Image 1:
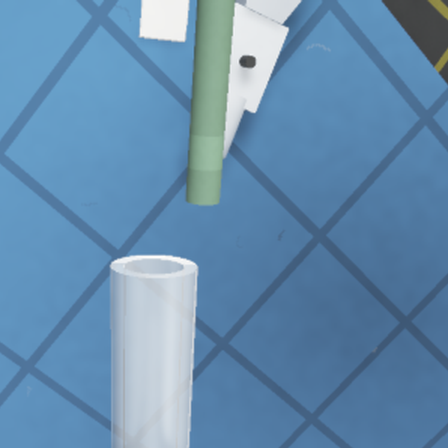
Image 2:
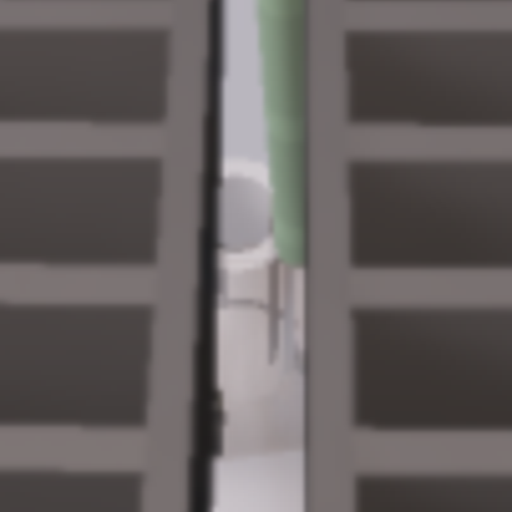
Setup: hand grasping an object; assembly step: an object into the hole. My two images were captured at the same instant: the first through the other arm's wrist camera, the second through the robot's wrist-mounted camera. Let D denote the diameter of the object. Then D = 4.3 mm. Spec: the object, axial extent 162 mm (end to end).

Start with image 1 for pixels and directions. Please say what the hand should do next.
Shift the object 5.7 mm left and 5.9 mm towards the camera. Then slide it straight in.
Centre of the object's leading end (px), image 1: (202, 201)
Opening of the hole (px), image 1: (154, 266)
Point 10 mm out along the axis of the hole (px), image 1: (155, 181)
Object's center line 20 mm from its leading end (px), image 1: (214, 19)
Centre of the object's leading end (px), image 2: (299, 243)
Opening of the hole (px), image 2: (236, 213)
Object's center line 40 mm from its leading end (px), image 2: (286, 8)
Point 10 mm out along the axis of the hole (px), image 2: (234, 162)
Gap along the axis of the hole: 6.8 mm
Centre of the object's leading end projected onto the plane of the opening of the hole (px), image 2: (299, 276)
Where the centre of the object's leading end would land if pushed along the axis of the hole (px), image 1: (199, 255)
